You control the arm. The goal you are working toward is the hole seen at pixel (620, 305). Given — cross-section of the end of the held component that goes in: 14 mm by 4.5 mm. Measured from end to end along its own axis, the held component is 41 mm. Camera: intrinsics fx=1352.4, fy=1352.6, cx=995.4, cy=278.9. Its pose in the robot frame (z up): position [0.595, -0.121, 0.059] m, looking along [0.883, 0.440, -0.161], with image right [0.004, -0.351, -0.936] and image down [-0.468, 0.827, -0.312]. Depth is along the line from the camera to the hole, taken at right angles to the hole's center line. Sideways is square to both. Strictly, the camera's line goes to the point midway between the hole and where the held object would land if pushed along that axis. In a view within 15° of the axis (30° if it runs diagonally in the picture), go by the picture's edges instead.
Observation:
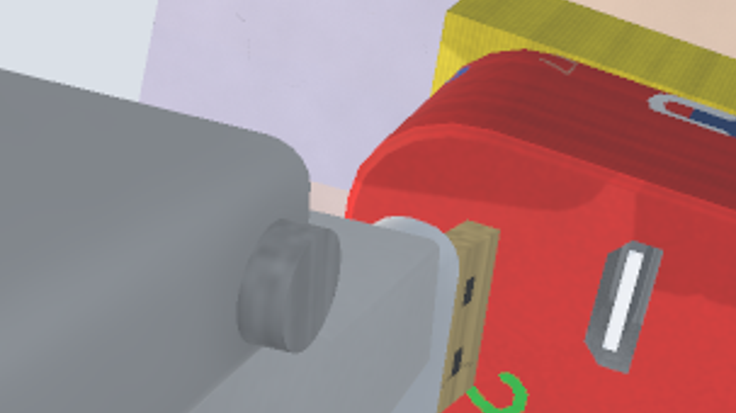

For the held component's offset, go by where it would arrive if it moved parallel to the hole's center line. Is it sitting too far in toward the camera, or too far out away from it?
Too far in toward the camera

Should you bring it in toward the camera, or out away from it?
Out away from it

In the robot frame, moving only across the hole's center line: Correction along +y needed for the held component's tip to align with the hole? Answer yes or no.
yes

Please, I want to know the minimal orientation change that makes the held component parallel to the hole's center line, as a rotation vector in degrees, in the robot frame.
[0, -9, -7]

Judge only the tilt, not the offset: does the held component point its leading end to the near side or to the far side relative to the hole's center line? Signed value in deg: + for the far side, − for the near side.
5

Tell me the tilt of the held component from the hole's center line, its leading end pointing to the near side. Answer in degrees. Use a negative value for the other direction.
-5

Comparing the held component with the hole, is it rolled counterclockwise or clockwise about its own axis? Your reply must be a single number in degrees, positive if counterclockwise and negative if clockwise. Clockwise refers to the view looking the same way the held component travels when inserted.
5

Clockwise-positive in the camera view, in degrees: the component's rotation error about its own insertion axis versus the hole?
-5°

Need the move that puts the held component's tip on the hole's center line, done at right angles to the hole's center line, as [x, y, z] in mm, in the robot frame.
[0.0, 5.5, -10.5]

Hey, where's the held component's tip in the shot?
(461, 300)

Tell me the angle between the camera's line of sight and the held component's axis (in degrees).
33

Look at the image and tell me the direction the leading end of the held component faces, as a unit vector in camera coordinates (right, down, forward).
[0.10, -0.31, 0.94]

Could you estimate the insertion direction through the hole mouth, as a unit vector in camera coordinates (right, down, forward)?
[0.00, -0.47, 0.88]

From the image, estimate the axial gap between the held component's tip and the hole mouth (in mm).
15.1

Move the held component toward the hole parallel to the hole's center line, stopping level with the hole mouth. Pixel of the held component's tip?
(520, 220)
